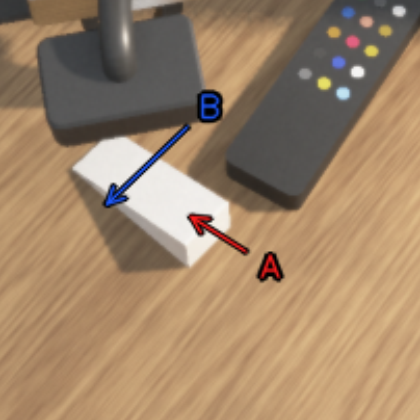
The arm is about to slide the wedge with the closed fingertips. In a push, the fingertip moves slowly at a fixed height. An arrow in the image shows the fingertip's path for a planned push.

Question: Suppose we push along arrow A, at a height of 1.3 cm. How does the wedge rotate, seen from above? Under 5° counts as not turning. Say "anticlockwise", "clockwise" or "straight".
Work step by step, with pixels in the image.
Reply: The push goes from (245, 251) to (191, 216).
In the image, it goes mostly left.
The center of mass is at (164, 203).
The push's line passes through the center of mass.
Pushing left, through the center of mass, slides it with almost no turn.
Answer: straight
